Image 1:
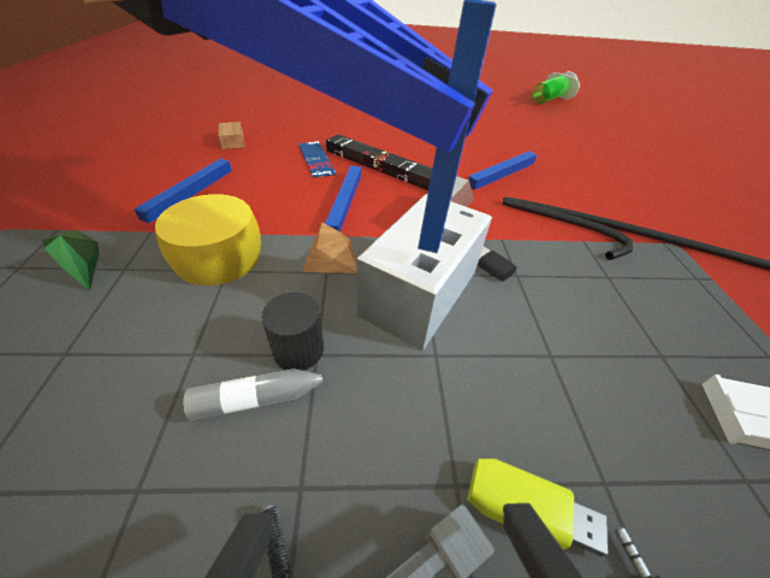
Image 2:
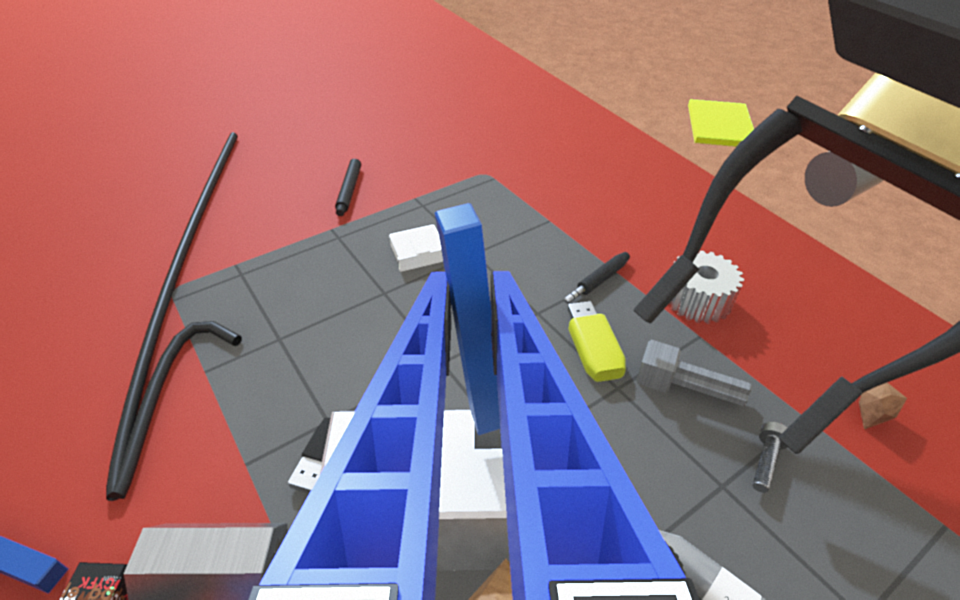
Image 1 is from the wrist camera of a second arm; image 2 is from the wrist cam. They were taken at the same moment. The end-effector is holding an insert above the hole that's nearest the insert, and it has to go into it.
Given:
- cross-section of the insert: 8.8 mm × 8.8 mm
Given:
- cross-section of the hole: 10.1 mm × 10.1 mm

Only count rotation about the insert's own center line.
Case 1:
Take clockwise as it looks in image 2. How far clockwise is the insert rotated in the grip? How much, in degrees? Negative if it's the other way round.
-16
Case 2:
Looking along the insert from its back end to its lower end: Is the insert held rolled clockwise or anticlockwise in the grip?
Anticlockwise
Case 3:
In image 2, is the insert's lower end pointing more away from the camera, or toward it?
Away
